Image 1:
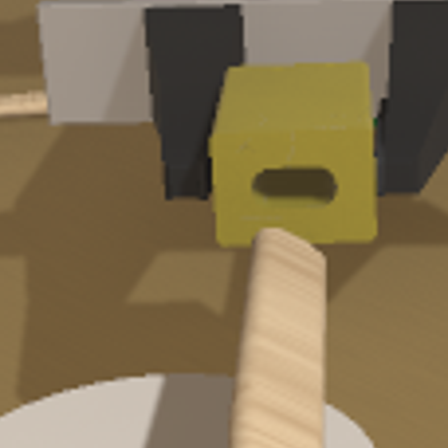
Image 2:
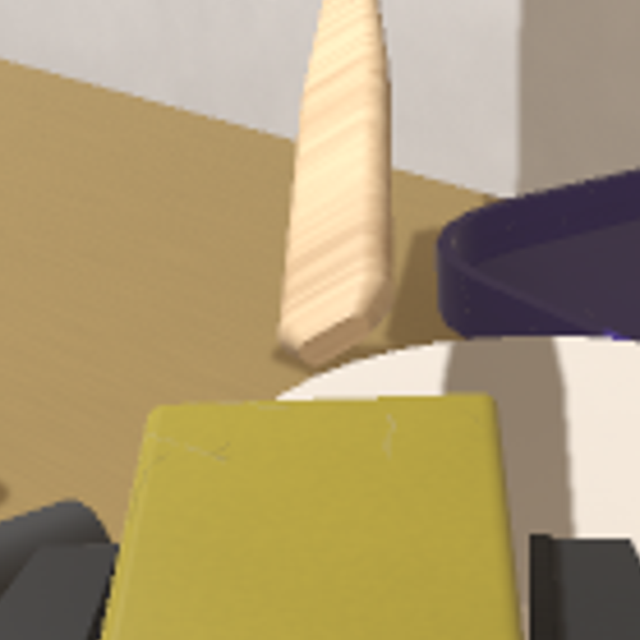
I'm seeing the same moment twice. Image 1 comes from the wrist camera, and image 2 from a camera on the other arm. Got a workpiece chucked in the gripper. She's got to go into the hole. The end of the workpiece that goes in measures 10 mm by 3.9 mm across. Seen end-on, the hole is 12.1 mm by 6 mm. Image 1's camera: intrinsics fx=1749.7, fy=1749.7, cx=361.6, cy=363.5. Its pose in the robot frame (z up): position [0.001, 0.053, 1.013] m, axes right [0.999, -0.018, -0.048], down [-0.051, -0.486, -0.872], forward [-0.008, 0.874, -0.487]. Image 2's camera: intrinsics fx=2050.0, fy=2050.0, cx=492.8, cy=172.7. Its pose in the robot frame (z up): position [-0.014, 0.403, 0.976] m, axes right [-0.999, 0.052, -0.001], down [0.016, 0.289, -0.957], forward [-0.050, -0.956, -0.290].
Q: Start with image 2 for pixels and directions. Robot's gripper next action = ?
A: Turn the workpiece 31 deg counterclockwise, as seen from its tail end. Then push it straight in.
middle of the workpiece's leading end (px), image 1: [290, 243]
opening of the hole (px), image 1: [294, 188]
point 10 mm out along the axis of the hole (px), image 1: [292, 210]
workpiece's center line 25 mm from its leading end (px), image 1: [284, 316]
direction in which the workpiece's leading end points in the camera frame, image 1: [-0.01, -0.40, 0.92]
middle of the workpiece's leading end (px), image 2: [335, 340]
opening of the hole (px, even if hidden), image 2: [328, 510]
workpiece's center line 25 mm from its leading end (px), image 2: [340, 211]
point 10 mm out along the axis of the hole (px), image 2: [331, 434]
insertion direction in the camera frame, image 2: [0.05, 0.38, -0.92]
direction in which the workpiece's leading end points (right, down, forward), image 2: [0.05, 0.38, -0.92]
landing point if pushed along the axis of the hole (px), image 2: [328, 506]
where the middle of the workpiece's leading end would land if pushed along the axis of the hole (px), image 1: [294, 185]
